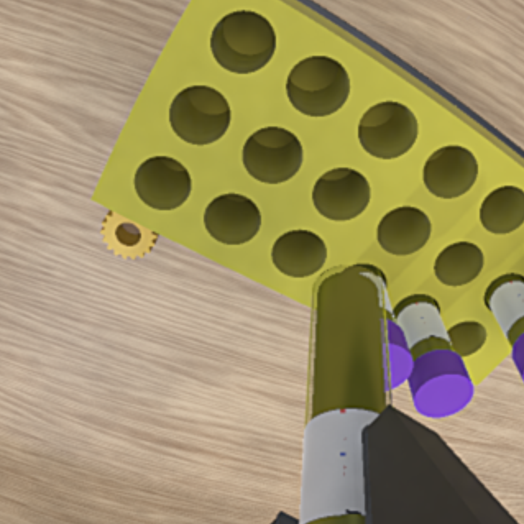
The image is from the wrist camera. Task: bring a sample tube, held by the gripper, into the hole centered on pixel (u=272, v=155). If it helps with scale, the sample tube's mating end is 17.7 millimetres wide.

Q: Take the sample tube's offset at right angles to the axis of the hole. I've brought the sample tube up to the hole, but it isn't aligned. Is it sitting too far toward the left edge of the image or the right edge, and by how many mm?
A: The right edge, 17.7 mm

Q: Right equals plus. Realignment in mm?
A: -17.7 mm

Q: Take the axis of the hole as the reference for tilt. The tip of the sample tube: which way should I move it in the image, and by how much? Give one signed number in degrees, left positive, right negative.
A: 6°

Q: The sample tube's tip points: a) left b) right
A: b

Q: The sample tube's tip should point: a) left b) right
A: a

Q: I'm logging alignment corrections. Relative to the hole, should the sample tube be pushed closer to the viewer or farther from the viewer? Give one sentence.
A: It should be pushed closer to the viewer.

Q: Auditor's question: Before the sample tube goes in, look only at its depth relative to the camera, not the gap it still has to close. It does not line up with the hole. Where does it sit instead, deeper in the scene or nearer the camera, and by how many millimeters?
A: Deeper in the scene, 14.5 mm

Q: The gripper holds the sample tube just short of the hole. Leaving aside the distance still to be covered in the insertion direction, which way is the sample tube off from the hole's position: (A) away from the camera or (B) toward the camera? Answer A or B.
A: A

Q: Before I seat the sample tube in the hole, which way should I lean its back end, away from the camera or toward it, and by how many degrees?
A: Toward the camera, by 8 degrees.
